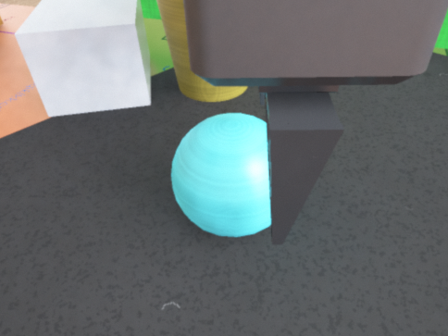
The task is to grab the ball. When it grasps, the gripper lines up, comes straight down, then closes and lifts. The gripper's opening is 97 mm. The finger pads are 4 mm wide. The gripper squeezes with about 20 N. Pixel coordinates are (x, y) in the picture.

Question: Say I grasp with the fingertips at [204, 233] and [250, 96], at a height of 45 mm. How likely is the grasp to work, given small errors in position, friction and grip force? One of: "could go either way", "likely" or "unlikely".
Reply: could go either way
